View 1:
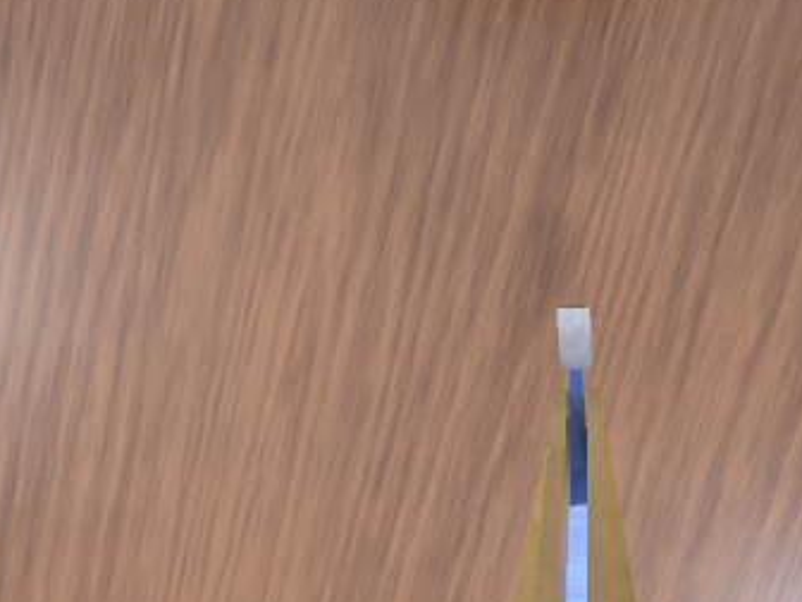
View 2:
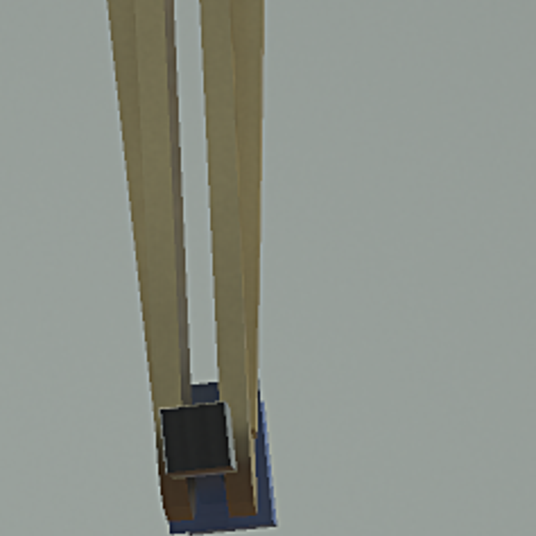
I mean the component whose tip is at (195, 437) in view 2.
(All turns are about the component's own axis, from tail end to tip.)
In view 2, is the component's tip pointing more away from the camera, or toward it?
toward

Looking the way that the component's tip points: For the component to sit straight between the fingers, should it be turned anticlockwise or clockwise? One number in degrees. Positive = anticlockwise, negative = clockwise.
+2.2
